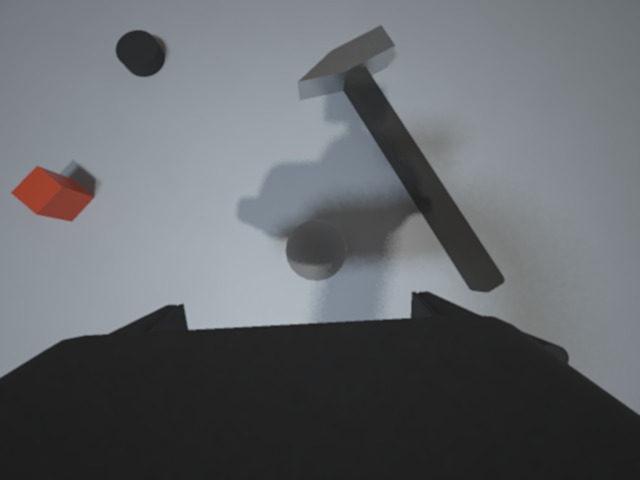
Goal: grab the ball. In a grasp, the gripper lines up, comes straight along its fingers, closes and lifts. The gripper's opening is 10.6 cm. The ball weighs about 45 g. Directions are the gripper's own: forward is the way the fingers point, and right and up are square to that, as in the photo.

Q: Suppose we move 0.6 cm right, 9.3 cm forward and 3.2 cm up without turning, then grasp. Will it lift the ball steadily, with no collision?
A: No.
